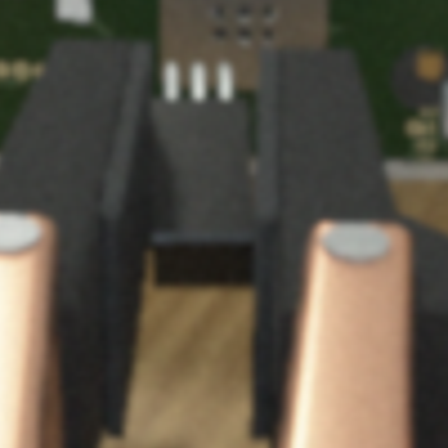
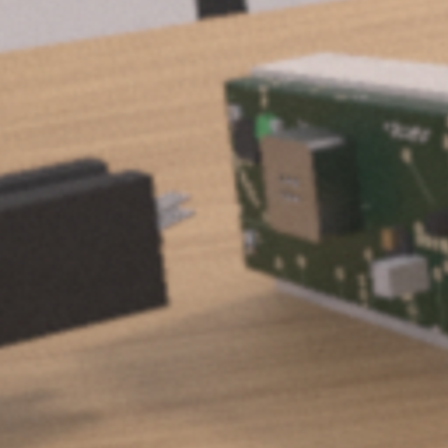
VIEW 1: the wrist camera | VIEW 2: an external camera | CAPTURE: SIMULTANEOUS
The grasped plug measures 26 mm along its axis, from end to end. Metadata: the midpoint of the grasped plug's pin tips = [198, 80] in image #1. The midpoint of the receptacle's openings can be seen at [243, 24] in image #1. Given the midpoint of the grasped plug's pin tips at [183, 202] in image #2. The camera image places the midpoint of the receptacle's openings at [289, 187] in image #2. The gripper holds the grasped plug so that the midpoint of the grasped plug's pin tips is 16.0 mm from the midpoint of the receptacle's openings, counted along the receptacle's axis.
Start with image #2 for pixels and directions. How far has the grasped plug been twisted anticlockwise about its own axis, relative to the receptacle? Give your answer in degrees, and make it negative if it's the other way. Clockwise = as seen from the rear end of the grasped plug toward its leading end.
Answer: -1
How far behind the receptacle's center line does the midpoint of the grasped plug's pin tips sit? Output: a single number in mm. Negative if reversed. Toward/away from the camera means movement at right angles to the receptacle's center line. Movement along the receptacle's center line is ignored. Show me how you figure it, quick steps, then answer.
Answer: Image #2: leading end at [183, 202], receptacle at [289, 187]
Image #1: leading end at [198, 80], receptacle at [243, 24]
Let g be the gap along the axis, d the offset away from image #2's camera, and s the offset downward in image #2
s ≈ -1.2 mm
In image #2 it looks 16.2 mm out along the axis: 0.91 g + 0.41 d = 16.2
In image #1 it looks -4.1 mm across the axis (right is positive): -0.97 d + 0.23 s = -4.1
Solving: g = 16.0 mm, d = 3.9 mm
=> 3.9
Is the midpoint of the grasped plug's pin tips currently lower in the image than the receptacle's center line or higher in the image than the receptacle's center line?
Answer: higher
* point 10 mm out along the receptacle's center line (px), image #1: [242, 61]
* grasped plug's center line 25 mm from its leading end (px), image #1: [203, 253]
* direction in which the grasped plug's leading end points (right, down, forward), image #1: [-0.12, -0.63, 0.76]
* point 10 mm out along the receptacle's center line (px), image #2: [230, 200]
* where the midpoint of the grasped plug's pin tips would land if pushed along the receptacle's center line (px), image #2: [277, 182]
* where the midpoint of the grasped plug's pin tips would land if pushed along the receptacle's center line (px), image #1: [204, 19]
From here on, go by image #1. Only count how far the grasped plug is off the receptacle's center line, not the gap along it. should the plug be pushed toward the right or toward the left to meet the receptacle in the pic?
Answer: toward the right
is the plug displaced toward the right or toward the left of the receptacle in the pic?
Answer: toward the left
